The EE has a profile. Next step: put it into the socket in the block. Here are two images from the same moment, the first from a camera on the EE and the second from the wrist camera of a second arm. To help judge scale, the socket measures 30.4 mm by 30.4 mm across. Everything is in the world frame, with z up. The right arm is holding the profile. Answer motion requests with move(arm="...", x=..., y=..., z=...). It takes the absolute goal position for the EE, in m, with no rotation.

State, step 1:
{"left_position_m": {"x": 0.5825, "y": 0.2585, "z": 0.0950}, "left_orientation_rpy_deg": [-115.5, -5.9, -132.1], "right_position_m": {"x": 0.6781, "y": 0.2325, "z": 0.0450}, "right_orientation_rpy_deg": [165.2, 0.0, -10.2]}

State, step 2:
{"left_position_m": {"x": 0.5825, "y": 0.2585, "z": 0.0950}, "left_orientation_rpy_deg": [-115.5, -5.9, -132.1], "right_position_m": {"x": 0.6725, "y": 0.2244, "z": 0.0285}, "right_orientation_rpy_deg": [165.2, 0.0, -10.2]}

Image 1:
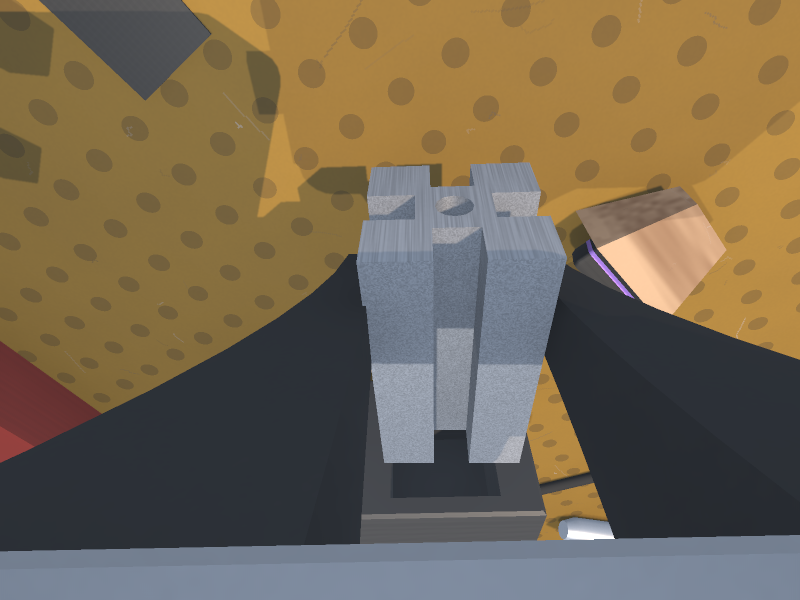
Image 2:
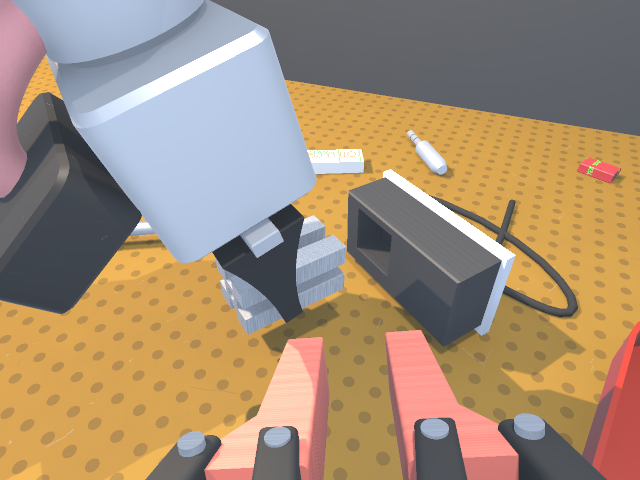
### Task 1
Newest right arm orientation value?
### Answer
[165.2, 0.0, -10.2]
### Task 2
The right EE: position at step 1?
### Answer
{"x": 0.6781, "y": 0.2325, "z": 0.0450}
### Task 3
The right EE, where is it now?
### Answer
{"x": 0.6725, "y": 0.2244, "z": 0.0285}
